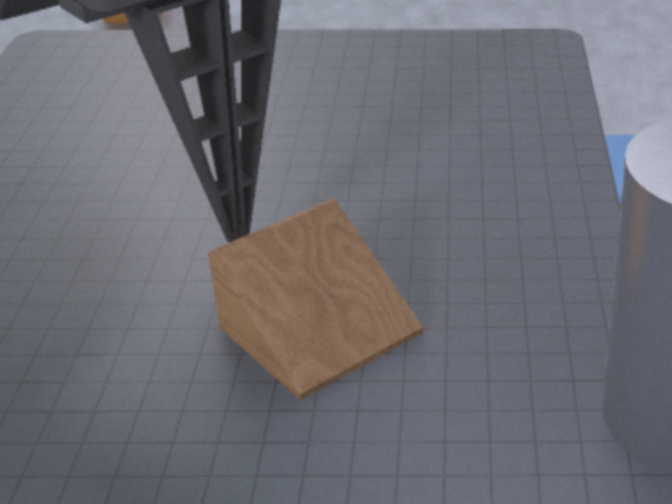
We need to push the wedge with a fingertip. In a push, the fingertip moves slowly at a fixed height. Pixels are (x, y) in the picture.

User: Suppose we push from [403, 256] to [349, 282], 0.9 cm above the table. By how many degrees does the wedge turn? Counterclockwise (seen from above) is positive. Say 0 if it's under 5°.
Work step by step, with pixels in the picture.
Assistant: In the picture, it goes mostly left.
The center of mass is at [306, 295]. Projected to the push's height, it's at [307, 302].
The push's line passes through the center of mass.
Pushing left, through the center of mass, slides it with almost no turn.
Answer: 0
